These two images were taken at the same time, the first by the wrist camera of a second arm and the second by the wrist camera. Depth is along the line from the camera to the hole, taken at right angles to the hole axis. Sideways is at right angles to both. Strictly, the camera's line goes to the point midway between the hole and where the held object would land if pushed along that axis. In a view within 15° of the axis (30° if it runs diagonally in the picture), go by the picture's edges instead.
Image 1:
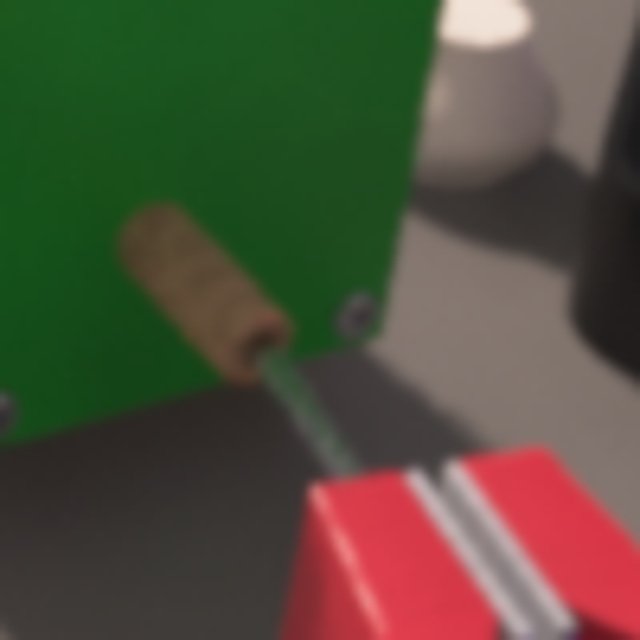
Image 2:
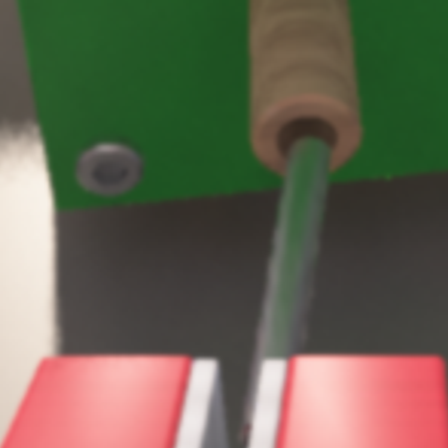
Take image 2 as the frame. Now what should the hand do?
Swing the grasped cutter's tail end 9 degrees right, pivoting on its leading end. Then slide it straight in.
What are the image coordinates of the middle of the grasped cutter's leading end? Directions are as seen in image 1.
[268, 357]
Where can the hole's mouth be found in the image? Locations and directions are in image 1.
[258, 350]
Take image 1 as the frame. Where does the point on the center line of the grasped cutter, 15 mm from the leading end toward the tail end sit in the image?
[340, 464]
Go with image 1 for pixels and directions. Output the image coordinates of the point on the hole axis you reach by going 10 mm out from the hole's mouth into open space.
[319, 415]
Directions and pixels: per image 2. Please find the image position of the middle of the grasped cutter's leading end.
[310, 151]
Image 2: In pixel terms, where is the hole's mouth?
[306, 140]
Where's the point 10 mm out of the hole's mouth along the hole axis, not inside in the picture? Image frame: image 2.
[312, 239]
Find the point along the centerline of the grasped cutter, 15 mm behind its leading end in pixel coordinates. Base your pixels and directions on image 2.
[284, 314]
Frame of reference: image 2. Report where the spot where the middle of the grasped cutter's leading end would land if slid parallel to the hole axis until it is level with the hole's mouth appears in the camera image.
[309, 138]
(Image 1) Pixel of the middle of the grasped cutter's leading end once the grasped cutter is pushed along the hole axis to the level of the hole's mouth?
[260, 349]
